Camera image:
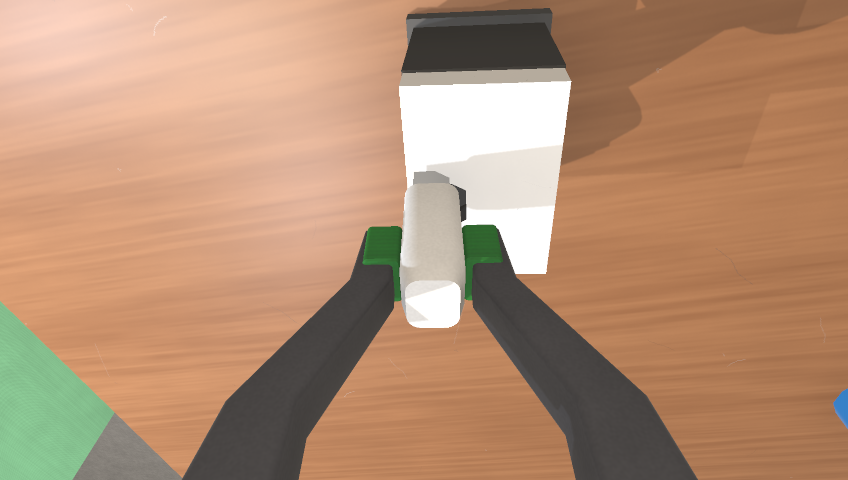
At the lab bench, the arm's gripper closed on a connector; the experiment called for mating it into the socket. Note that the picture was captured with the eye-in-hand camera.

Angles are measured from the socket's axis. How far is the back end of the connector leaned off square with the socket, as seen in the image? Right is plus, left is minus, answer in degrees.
3.1°

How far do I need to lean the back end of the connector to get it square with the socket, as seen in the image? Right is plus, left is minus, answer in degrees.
-3.1°

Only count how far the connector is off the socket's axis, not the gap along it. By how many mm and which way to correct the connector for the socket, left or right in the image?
5.8 mm right

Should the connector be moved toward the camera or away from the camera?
away from the camera

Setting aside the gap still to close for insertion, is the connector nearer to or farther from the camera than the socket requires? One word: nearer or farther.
nearer

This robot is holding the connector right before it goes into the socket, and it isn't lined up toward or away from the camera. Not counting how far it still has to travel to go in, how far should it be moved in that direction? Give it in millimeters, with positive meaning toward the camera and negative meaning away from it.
-6.0 mm
